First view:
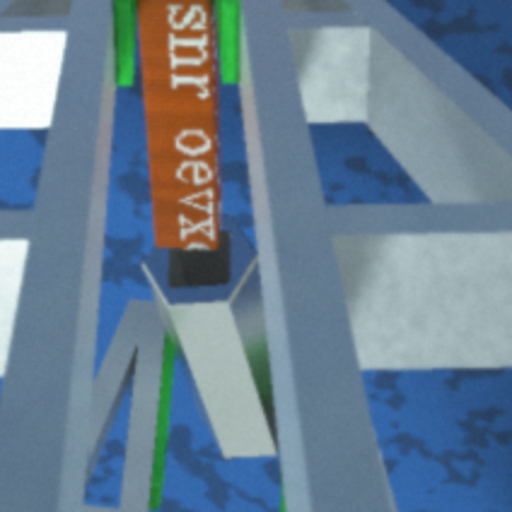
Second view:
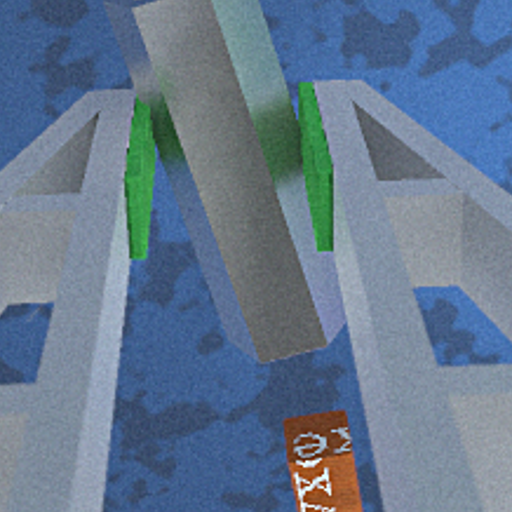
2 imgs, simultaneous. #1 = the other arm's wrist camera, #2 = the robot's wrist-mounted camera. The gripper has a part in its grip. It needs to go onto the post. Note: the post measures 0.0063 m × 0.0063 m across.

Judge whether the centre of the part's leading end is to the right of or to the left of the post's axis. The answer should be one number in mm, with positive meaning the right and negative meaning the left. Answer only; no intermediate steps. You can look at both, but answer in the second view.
-0.3
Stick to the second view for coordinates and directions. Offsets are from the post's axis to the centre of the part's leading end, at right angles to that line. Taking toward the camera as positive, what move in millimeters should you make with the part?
4.2 mm
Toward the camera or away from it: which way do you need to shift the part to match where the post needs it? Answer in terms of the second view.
Toward
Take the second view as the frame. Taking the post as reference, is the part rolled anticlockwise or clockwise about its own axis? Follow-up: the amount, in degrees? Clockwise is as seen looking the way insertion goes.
clockwise, 1°
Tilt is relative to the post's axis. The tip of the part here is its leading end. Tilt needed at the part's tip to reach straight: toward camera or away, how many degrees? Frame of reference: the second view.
Away, 9°
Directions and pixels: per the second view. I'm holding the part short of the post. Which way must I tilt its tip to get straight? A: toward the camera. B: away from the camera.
B
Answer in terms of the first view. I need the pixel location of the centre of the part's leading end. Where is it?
(199, 258)
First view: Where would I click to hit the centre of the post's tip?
(189, 223)
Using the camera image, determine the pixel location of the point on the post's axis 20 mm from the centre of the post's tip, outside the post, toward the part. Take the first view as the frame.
(195, 347)
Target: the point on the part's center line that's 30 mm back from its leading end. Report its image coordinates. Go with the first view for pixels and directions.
(243, 390)
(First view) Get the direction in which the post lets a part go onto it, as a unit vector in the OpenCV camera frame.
[-0.04, -0.80, -0.60]
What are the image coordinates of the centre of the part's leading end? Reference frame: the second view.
(293, 326)
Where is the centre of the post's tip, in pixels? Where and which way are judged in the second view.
(317, 435)
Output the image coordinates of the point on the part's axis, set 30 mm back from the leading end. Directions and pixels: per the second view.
(194, 42)
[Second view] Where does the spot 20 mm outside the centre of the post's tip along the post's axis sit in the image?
(286, 269)
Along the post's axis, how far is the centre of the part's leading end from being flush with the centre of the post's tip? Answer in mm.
10.3 mm
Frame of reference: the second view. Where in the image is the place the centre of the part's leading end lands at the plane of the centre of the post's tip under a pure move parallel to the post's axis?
(308, 407)
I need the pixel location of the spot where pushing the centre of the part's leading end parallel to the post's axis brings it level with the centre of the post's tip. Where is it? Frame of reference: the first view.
(196, 192)
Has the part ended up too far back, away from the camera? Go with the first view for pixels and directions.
Yes
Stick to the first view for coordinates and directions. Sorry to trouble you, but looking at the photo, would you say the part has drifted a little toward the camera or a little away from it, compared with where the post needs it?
away
